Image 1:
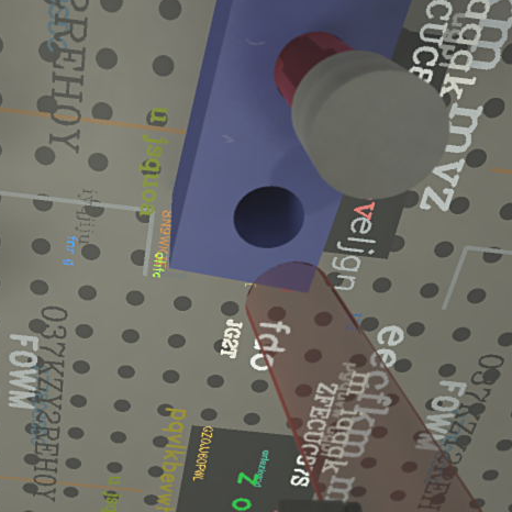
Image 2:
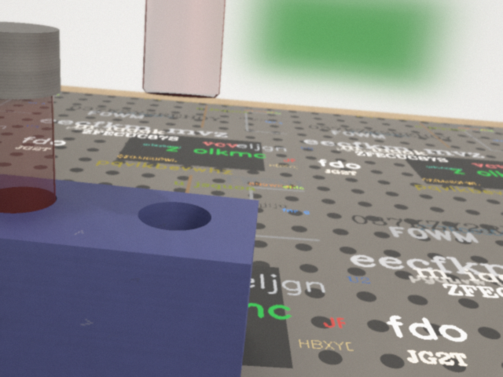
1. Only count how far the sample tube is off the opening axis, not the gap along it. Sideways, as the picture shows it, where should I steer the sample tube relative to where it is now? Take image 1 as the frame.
Further right
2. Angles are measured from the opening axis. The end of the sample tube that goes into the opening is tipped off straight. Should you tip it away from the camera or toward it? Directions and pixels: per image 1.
away
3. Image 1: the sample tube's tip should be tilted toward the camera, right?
no
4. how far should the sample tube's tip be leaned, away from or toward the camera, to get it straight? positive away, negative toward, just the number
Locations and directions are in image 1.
+3°
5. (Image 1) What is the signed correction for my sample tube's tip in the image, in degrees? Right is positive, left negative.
8°
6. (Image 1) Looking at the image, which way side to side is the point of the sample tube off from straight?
Left
